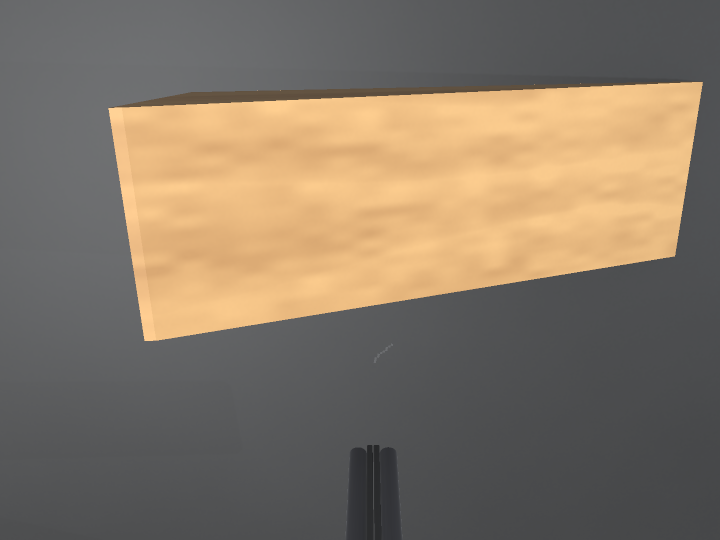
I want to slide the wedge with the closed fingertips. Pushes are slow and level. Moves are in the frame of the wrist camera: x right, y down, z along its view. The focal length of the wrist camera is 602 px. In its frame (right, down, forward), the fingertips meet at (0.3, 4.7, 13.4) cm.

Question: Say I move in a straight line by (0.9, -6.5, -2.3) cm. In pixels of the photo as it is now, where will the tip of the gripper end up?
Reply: (426, 174)

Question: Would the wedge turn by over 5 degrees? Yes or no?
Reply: Yes

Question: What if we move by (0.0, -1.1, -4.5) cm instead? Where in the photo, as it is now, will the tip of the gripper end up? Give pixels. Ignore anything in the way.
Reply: (380, 520)

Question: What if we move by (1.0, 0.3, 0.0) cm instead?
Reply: (419, 497)

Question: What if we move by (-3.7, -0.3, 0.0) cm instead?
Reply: (206, 471)
